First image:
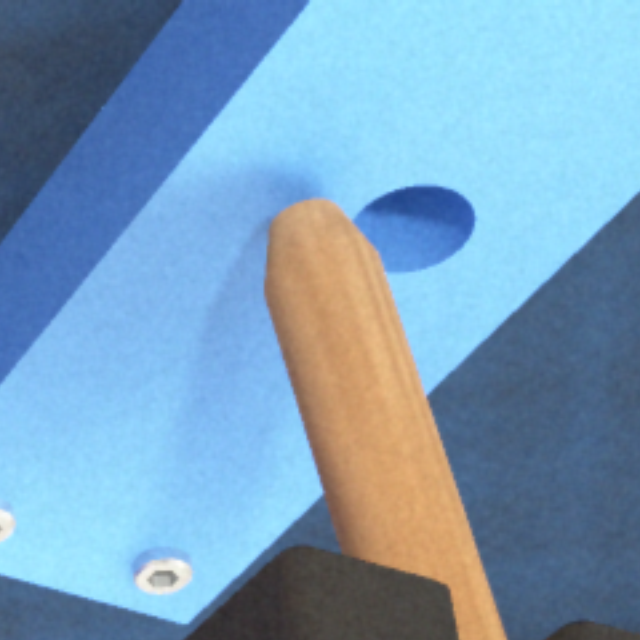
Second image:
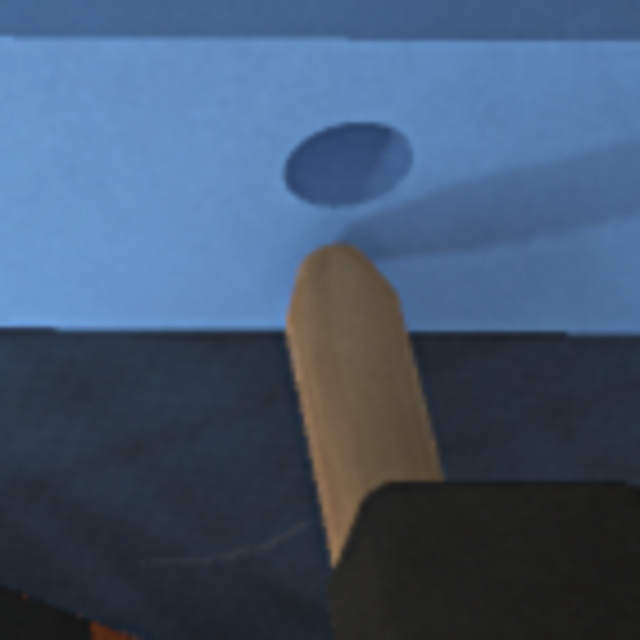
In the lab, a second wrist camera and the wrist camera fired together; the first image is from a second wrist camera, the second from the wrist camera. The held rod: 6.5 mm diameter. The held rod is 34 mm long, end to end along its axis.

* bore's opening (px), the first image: (410, 230)
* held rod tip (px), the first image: (304, 223)
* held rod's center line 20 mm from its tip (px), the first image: (398, 519)
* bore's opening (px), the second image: (348, 165)
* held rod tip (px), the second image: (332, 270)
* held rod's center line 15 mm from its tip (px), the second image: (373, 452)
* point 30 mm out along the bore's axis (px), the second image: (410, 619)
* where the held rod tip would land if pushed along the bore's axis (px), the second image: (329, 247)
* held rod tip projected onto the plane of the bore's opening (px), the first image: (301, 200)

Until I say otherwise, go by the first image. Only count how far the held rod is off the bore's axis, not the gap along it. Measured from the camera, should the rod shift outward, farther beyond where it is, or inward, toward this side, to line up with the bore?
Outward

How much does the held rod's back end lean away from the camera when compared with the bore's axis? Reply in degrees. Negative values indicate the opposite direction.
7.0

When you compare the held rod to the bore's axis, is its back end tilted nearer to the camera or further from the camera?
further
